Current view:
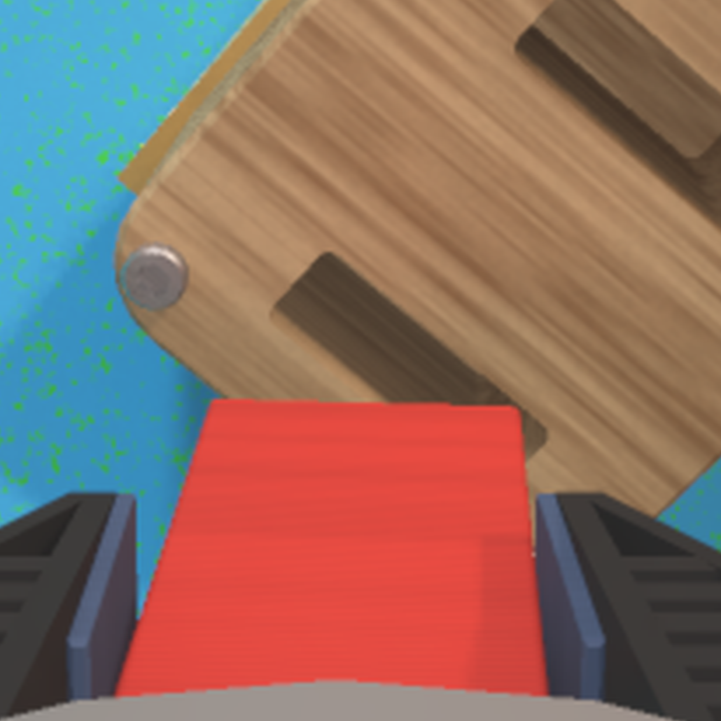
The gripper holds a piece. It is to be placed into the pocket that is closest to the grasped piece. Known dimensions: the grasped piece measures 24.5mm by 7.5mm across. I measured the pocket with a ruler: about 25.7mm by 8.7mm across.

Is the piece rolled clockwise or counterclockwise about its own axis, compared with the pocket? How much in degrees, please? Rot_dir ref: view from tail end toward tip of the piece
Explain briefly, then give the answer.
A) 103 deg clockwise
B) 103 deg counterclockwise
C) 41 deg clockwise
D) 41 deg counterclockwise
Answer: Across its tip, its midline runs from [210, 439] to [519, 448]
Matched to the pocket, that would run from [245, 348] to [479, 537]
So it's rolled about 41° counterclockwise
=> D
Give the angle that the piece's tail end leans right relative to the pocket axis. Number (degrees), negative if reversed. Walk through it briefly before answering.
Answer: Tip at [364, 444]
20 mm back along its center line: [348, 585]
If it were straight, that would be at [346, 580]
The difference has a component of 2.2 px right
At about 14.95 px/mm, that's 2.2 / 14.95 = 0.1 mm
Its tail end leans asin(0.1 / 20) = 0° that way
=> 0
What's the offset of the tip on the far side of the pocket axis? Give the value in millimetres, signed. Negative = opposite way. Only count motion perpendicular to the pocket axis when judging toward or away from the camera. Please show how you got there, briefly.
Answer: Tip at [364, 444], pocket at [409, 375]
Gap along the axis ≈ 11.1 mm
Pushed straight in, it lands at [371, 385]
Its miss has a component of 14.0 px to the far side
Scale that way ≈ 10.7 px/mm
Offset = 14.0 / 10.7 = 1.3 mm
=> 1.3
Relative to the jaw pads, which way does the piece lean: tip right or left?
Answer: right
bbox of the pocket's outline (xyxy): [263, 245, 554, 500]
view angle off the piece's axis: 28 deg
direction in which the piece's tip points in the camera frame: [0.07, -0.27, 0.96]
